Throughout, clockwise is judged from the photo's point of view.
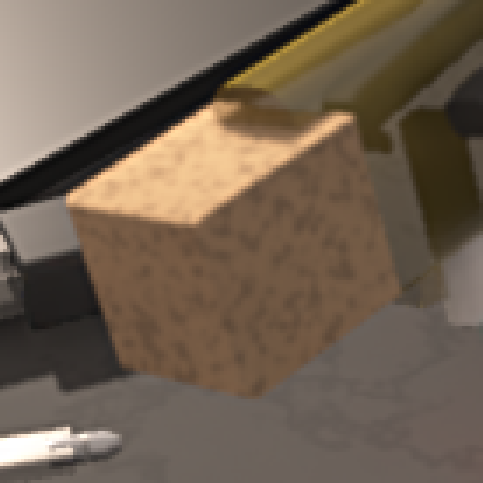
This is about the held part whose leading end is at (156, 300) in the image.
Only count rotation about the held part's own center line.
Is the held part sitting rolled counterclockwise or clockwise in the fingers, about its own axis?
Clockwise
